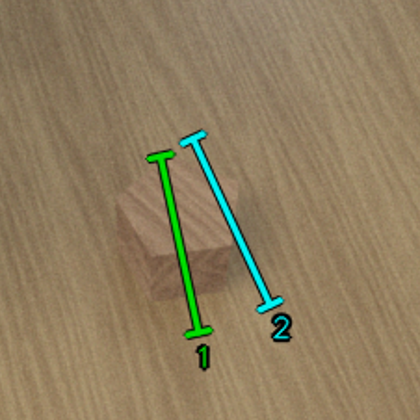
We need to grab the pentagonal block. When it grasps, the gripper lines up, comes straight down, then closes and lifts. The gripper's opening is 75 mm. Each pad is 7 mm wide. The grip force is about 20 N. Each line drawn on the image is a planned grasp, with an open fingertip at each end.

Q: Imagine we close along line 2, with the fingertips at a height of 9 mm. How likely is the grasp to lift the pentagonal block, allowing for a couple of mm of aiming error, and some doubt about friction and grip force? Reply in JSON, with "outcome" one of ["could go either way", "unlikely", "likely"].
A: {"outcome": "unlikely"}
